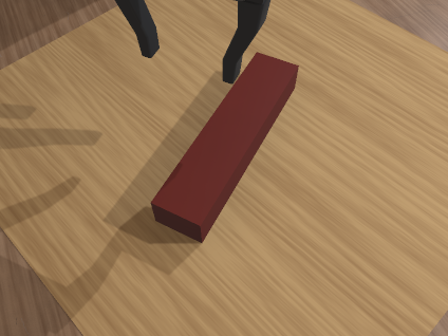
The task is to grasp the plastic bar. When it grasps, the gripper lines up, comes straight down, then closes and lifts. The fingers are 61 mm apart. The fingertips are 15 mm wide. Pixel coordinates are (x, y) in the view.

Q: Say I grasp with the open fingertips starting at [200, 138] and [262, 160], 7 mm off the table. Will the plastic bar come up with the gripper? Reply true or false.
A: true
